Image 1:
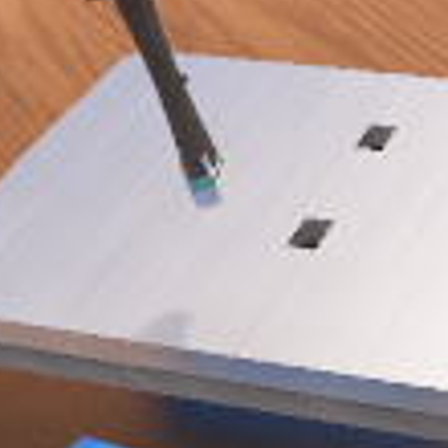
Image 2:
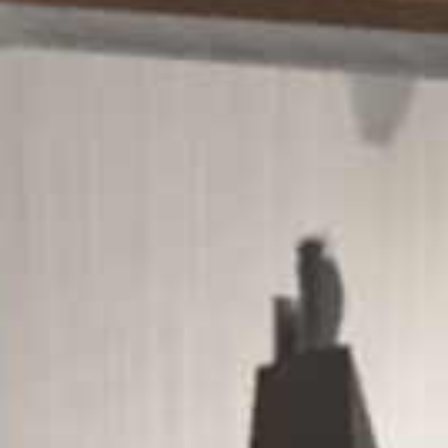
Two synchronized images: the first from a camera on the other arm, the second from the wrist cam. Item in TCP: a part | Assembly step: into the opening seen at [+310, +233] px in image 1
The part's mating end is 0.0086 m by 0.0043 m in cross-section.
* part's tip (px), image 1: (215, 196)
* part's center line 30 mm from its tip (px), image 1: (146, 29)
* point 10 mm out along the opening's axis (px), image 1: (306, 182)
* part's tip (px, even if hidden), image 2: (320, 264)
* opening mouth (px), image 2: (290, 330)
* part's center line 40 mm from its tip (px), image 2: (319, 418)
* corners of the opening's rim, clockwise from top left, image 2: (271, 294), (310, 299), (310, 366), (271, 361)
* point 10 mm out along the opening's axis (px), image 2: (267, 362)
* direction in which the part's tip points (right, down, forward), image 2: [-0.03, -0.15, 0.99]
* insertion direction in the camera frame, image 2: [0.25, -0.15, 0.96]
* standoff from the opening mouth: 16 mm
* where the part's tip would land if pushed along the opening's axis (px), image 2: (354, 220)
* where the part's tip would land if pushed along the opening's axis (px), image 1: (224, 278)
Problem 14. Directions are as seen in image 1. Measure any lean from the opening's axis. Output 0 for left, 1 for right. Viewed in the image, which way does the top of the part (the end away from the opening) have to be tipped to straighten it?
1
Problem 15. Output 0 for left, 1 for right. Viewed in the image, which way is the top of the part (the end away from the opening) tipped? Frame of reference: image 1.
0
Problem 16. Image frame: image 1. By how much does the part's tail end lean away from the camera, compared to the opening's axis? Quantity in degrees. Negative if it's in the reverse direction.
7
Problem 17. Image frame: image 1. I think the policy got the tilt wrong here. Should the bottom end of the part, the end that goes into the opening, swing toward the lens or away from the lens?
away
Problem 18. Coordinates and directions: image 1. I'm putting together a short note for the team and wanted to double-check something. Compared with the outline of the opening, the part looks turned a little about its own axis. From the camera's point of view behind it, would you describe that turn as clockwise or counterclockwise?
Counterclockwise
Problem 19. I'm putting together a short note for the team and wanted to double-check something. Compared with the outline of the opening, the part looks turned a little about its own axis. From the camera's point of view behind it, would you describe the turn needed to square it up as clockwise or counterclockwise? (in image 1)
Clockwise
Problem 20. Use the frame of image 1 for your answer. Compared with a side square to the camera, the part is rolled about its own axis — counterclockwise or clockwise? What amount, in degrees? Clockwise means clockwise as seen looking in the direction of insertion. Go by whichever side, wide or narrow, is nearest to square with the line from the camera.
Hard to tell from this view: somewhere between 36 degrees clockwise and 0 degrees. A closer look or another angle would help.
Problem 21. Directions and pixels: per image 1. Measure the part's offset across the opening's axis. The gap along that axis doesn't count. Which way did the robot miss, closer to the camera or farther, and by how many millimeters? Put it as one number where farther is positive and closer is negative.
-12 mm
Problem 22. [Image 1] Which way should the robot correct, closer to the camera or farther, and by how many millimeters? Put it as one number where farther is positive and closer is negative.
+12 mm
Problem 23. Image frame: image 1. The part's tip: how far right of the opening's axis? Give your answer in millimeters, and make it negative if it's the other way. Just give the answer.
-15
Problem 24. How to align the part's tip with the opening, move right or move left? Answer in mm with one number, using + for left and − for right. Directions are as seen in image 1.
-15
